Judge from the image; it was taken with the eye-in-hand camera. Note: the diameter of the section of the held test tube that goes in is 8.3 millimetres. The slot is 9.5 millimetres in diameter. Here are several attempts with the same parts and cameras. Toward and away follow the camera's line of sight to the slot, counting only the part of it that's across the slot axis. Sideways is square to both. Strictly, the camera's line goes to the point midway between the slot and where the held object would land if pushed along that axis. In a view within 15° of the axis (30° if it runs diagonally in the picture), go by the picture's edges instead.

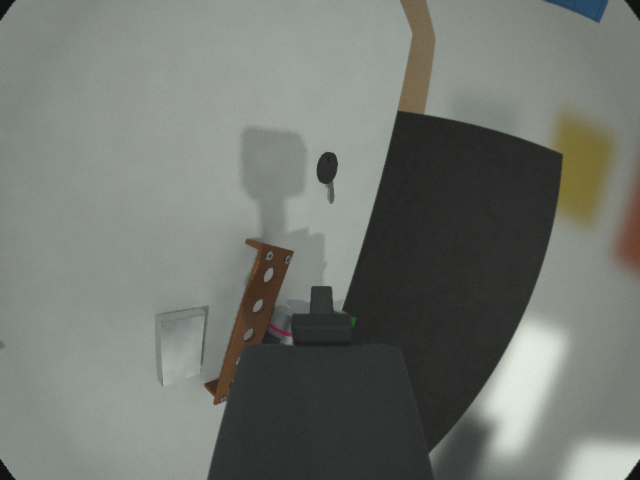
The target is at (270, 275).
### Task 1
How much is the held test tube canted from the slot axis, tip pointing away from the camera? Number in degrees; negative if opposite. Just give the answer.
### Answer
-19
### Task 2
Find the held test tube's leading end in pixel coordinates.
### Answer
(286, 301)

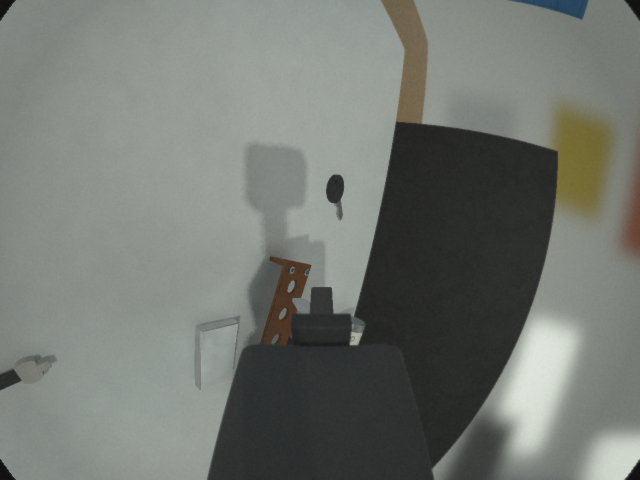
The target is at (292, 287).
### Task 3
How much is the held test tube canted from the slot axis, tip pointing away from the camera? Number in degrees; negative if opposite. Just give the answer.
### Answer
5
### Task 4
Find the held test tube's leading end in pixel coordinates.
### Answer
(293, 299)

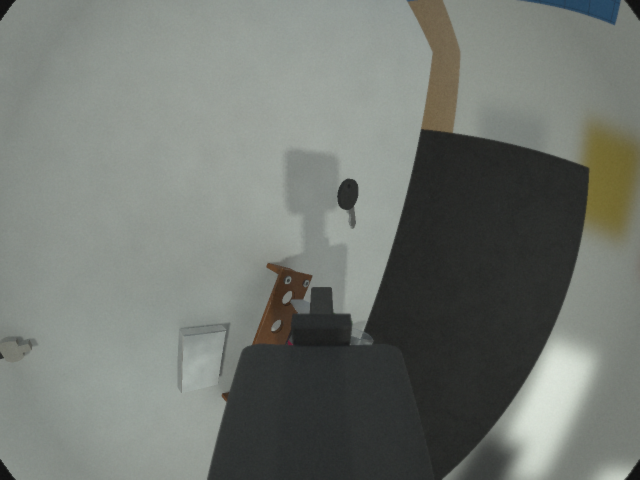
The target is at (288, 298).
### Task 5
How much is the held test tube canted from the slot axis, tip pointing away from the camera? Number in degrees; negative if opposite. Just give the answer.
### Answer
-3
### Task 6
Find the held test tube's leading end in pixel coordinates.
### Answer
(291, 301)
